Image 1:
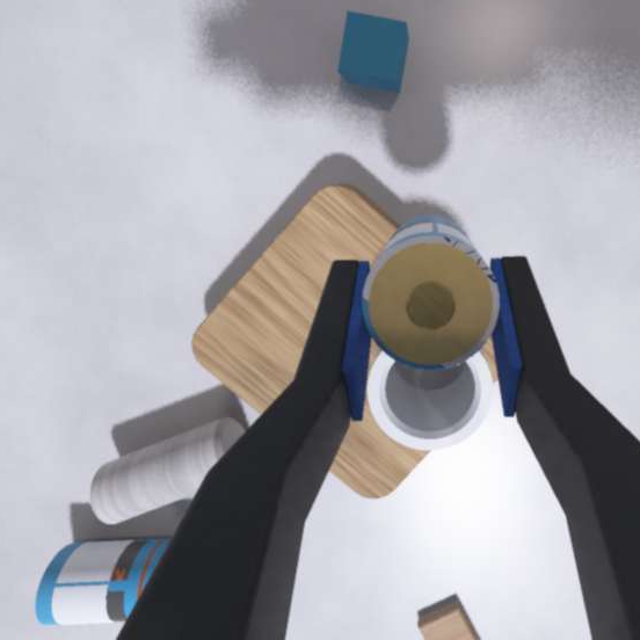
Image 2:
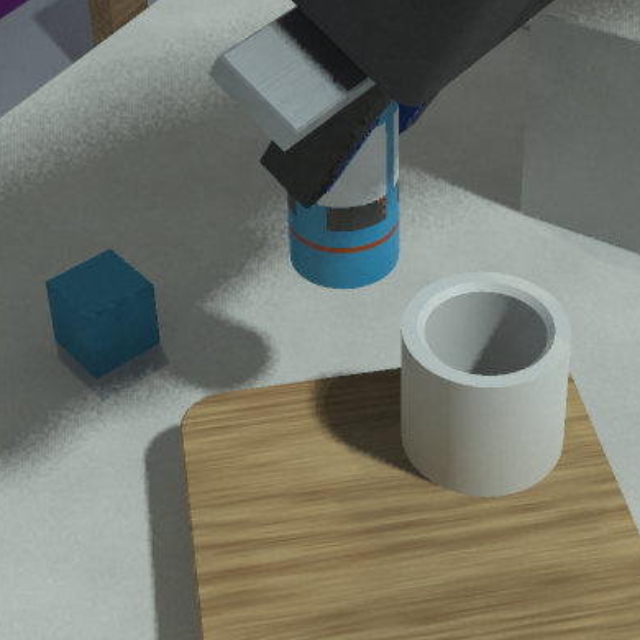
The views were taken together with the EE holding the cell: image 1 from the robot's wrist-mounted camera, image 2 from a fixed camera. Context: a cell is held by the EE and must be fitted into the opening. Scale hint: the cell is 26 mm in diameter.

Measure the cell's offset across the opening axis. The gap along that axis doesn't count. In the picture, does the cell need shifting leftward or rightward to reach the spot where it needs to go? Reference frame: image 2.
It needs shifting rightward.
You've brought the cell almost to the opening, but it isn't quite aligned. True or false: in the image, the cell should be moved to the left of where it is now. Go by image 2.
False
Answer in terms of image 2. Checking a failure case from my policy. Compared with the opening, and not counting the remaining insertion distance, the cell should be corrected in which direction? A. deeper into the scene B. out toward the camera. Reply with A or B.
B
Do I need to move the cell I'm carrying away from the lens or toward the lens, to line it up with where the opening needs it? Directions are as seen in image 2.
I need to move it toward the lens.
